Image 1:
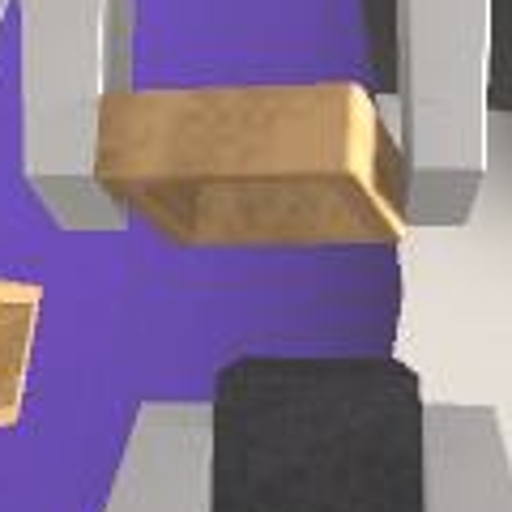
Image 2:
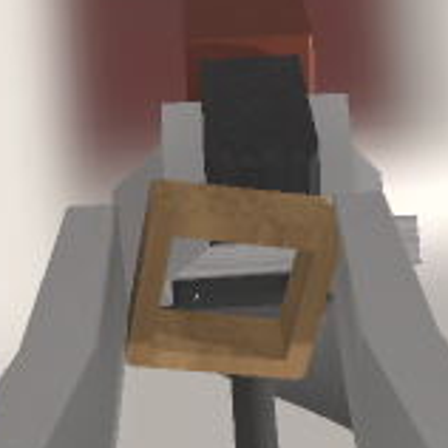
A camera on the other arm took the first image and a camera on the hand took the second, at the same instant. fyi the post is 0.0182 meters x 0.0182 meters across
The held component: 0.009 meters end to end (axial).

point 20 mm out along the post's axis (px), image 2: [274, 288]
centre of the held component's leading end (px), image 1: [257, 212]
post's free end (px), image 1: [319, 370]
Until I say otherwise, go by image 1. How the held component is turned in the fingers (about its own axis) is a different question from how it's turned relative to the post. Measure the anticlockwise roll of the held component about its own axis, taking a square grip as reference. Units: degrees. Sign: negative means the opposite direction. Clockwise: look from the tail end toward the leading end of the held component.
-13
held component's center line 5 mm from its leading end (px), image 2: [229, 284]
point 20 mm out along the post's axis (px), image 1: [323, 168]
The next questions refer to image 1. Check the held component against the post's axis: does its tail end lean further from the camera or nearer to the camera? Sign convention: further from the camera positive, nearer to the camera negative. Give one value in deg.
0
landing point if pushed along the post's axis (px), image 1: [252, 373]
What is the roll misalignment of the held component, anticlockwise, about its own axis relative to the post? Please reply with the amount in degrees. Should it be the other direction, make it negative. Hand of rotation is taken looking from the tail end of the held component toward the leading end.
-13
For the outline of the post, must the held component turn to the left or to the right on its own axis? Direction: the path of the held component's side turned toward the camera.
right
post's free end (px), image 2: [264, 204]
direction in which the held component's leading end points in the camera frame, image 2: [-0.08, -0.42, 0.90]
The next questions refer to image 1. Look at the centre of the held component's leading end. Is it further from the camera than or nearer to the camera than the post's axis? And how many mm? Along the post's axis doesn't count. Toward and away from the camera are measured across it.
further, 2 mm
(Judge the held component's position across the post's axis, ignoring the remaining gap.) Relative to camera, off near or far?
Far
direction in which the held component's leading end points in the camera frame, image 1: [-0.04, 0.94, -0.33]
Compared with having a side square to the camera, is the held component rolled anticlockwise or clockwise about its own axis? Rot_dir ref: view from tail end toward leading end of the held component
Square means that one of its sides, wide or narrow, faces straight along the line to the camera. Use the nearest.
clockwise
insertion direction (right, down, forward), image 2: [-0.05, -0.43, 0.90]
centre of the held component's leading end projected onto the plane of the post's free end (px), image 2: [222, 196]
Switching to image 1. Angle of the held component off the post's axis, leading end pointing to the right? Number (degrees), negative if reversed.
-2
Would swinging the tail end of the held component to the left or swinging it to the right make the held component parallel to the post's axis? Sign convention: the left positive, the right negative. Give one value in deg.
2
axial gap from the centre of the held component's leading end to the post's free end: 16 mm
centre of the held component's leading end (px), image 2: [226, 261]
